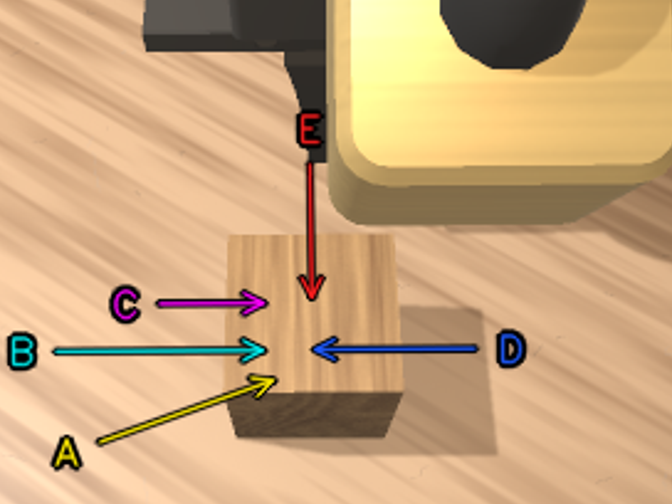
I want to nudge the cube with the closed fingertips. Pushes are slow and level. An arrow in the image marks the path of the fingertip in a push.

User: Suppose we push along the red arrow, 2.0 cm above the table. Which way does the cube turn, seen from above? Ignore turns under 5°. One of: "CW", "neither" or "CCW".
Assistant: neither
